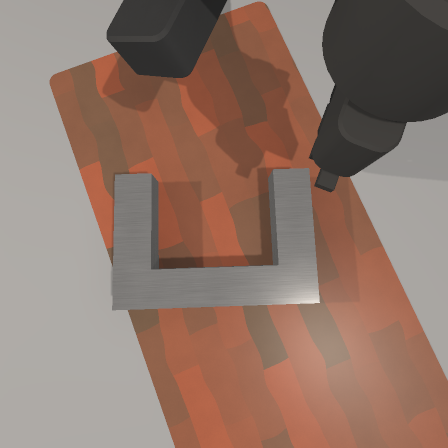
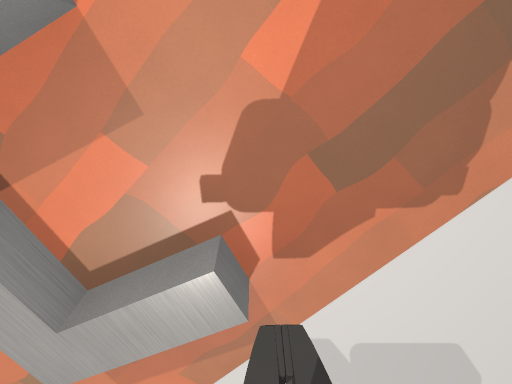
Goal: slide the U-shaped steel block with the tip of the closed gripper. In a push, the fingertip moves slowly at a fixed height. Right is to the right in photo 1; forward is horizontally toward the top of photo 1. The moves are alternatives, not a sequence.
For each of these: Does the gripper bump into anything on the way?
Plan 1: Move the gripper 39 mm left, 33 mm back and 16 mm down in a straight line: Yes
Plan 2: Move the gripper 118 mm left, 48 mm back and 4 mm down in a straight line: No
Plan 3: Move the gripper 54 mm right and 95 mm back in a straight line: No
